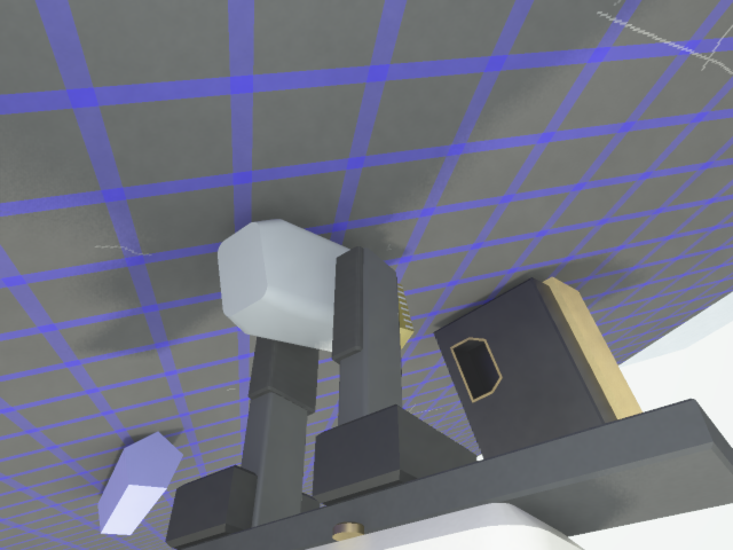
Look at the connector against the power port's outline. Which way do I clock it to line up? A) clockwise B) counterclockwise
B
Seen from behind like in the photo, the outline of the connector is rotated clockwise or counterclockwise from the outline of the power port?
clockwise
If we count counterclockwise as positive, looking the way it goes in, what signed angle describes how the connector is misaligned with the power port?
-5°
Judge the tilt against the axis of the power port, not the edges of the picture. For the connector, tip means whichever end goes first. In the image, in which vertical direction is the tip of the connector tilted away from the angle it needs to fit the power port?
Down
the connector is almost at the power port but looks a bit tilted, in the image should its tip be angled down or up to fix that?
its tip should be angled up.
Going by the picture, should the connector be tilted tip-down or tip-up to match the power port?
tip-up
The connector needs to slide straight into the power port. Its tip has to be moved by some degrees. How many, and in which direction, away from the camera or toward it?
2 degrees, away from the camera.
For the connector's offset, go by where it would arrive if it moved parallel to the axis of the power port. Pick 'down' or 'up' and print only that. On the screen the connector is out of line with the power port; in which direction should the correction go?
down
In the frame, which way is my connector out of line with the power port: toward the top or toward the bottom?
top
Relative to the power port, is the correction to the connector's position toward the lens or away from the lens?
Away from the lens
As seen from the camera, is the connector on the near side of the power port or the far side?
near
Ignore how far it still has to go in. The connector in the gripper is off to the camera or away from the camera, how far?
To the camera, 3.2 mm.
